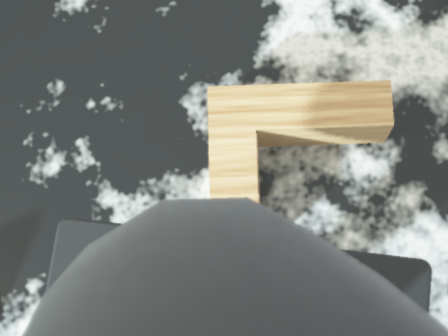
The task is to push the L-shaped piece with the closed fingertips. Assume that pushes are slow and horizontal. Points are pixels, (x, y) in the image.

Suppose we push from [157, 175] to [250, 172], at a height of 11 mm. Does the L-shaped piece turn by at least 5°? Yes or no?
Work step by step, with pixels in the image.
In the image, it goes mostly right.
The center of mass is at [275, 144].
The push's line passes below the center of mass.
Pushing right, below the center of mass, turns it counterclockwise.
Answer: Yes
